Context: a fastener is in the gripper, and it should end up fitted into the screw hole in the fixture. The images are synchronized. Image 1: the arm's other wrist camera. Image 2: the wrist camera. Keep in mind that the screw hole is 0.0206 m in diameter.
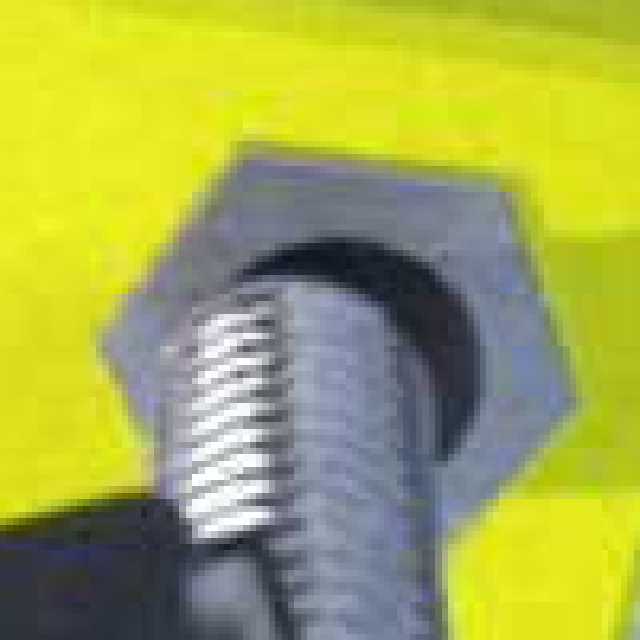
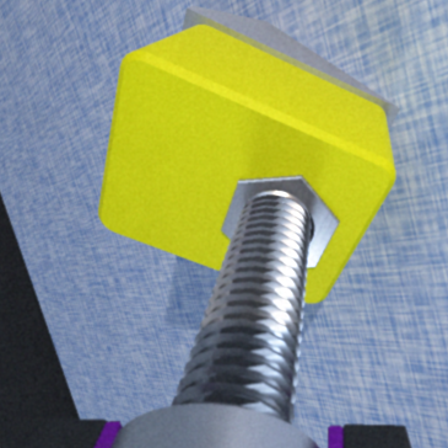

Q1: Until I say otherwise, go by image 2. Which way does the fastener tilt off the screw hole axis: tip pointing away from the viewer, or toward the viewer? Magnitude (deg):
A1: Toward, 0.4°

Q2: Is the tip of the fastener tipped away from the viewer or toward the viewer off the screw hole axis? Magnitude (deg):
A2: Toward, 0.4°

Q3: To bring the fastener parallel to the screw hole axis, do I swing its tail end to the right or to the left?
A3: Left

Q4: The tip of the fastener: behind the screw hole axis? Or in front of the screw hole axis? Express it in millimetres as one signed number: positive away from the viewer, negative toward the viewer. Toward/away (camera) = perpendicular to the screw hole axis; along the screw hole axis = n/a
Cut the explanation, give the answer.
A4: -3.2

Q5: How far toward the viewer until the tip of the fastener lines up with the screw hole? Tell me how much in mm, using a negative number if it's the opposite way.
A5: -3.2
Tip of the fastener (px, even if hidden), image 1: [291, 406]
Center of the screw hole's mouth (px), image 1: [338, 378]
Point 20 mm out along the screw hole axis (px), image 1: [338, 543]
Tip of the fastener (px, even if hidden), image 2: [276, 219]
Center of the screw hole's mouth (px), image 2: [278, 227]
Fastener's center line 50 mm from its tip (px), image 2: [242, 373]
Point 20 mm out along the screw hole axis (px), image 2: [265, 271]
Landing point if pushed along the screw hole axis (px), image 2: [277, 216]
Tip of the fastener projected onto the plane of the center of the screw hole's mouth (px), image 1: [291, 393]

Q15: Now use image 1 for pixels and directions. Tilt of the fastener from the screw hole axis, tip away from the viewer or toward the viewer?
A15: Away
